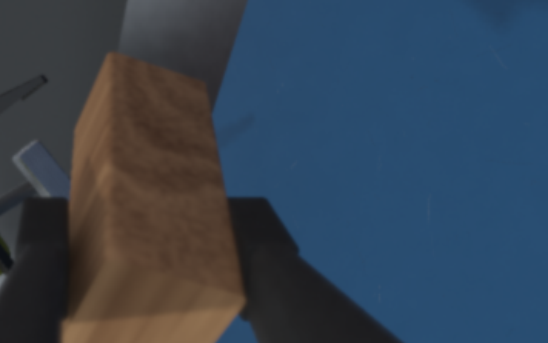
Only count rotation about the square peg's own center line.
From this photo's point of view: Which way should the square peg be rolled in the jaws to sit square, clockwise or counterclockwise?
Counterclockwise
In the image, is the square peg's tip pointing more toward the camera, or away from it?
Away
